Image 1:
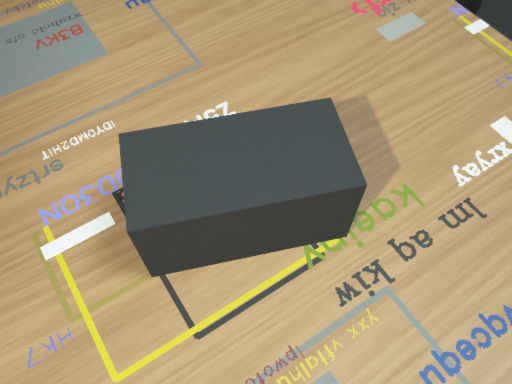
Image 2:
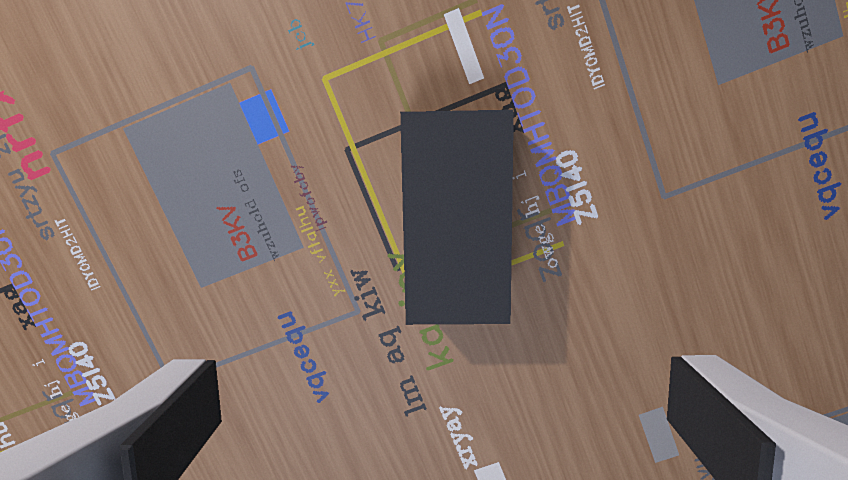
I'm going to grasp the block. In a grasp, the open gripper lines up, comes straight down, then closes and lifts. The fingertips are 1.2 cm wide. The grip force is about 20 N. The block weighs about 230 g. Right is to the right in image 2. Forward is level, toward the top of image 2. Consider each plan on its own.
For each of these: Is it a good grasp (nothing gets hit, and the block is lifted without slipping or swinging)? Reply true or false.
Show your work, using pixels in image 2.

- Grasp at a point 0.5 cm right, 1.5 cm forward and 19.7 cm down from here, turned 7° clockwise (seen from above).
Open fingertips: (372, 183) and (524, 200)
Their height above the table: 1.1 cm
Way in: clear.
The fingers overlap it by 4.0 cm from their tips.
Width at the pads: 5.2 cm
Once gripped, the pads press on it about 5° from head-on.
Weight: about 230 g
Center of mass: (455, 213), 0.9 cm horizontally from the middle of where it's gripped
The pads can hold that.
Answer: true

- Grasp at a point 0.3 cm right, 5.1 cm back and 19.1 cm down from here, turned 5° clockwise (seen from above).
Open fingertips: (370, 308) and (518, 318)
Their height above the table: 1.6 cm
Way in: clear.
The fingers overlap it by 3.4 cm from their tips.
They meet a corner or a slope.
That's too steep for friction to hold.
Answer: false

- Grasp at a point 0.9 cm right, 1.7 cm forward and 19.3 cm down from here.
Open fingertips: (377, 190) and (532, 188)
Their height above the table: 1.4 cm
Way in: clear.
The fingers overlap it by 3.7 cm from their tips.
Width at the pads: 5.0 cm
Once gripped, the pads press on it head-on.
Weight: about 230 g
Center of mass: (455, 213), 1.1 cm horizontally from the middle of where it's gripped
The pads can hold that.
Answer: true

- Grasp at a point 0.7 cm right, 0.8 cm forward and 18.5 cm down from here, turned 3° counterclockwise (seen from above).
Open fingertips: (372, 213) and (531, 203)
Their height above the table: 2.3 cm
Way in: clear.
The fingers overlap it by 2.8 cm from their tips.
Width at the pads: 5.0 cm
Once gripped, the pads press on it head-on.
Weight: about 230 g
Center of mass: (455, 213), 0.3 cm horizontally from the middle of where it's gripped
The pads can hold that.
Answer: true

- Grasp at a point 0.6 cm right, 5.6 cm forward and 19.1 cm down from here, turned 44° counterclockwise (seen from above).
Open fingertips: (395, 171) and (509, 54)
Their height above the table: 1.7 cm
Way in: clear.
The fingers overlap it by 3.4 cm from their tips.
They meet a corner or a slope.
That's too steep for friction to hold.
Answer: false

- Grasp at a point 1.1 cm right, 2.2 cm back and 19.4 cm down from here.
Open fingertips: (383, 261) and (534, 259)
Their height above the table: 1.3 cm
Way in: clear.
The fingers overlap it by 3.7 cm from their tips.
Width at the pads: 5.0 cm
Once gripped, the pads press on it head-on.
Weight: about 230 g
Center of mass: (455, 213), 2.8 cm horizontally from the middle of where it's gripped
The pads can hold that.
Answer: true

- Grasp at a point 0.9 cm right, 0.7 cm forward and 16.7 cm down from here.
Open fingertips: (374, 216) and (543, 213)
Their height above the table: 4.1 cm
Way in: clear.
The fingers overlap it by 1.0 cm from their tips.
Width at the pads: 5.0 cm
Once gripped, the pads press on it head-on.
Weight: about 230 g
Center of mass: (455, 213), 0.2 cm horizontally from the middle of where it's gripped
The pads can hold that.
Answer: true

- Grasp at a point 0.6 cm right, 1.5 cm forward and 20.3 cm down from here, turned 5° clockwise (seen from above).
Open fingertips: (374, 185) and (524, 195)
Their height above the table: 0.4 cm
Way in: clear.
The fingers overlap it by 4.6 cm from their tips.
Width at the pads: 5.1 cm
Once gripped, the pads press on it about 5° from head-on.
Weight: about 230 g
Center of mass: (455, 213), 1.0 cm horizontally from the middle of where it's gripped
The pads can hold that.
Answer: true
